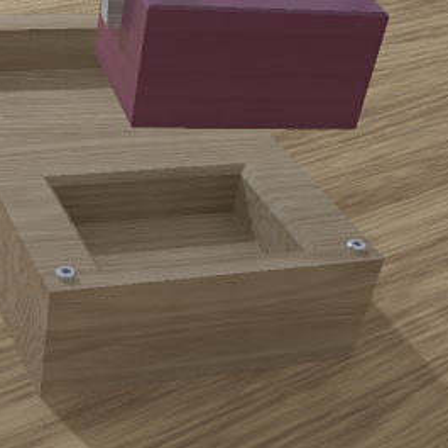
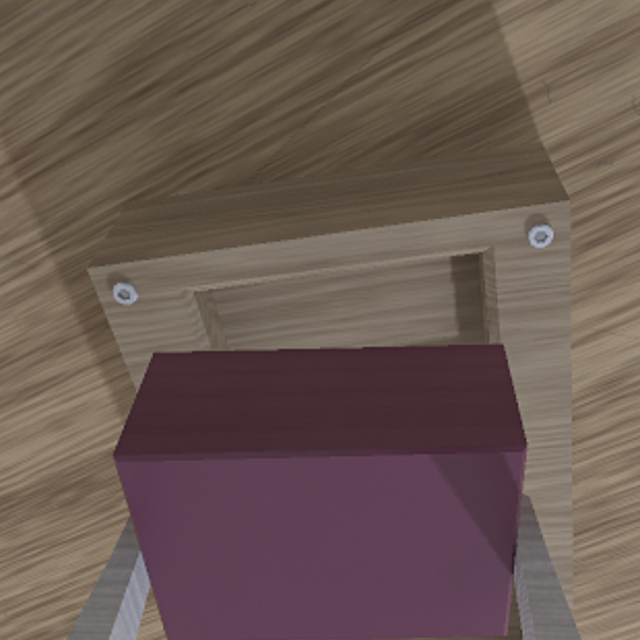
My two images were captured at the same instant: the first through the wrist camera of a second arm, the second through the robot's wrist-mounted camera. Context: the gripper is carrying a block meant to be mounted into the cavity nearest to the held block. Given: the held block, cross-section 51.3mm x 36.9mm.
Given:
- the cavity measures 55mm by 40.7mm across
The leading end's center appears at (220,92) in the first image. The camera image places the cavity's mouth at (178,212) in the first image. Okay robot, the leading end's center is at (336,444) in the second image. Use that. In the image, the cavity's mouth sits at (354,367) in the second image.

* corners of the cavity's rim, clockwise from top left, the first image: (52,179), (241,167), (309,246), (103,265)
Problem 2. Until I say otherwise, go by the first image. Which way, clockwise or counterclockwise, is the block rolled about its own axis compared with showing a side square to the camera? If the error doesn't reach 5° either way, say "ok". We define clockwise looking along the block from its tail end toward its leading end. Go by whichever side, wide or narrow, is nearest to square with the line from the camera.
counterclockwise
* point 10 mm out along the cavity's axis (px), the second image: (353,396)
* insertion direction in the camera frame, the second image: [-0.02, -0.61, 0.79]
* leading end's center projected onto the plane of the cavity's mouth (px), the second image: (342,332)
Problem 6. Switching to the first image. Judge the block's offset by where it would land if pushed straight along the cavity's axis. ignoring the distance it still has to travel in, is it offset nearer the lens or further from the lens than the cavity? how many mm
nearer the lens, 7.0 mm
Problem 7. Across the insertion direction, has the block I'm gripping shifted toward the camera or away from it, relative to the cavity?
It has shifted toward the camera.
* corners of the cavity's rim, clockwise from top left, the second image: (191,296), (483,256), (497,430), (245,461)
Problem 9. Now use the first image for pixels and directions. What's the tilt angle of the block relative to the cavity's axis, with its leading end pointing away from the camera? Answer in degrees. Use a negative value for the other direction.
0
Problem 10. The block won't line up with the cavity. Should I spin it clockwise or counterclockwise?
Spin it 7° counterclockwise.
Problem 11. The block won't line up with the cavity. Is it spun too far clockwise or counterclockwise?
It's spun 7° too far clockwise.
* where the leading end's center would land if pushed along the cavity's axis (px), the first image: (193,229)
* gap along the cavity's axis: 34.8 mm
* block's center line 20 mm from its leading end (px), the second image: (331,532)
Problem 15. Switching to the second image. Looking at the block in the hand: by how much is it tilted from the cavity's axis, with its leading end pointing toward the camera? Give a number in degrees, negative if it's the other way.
0
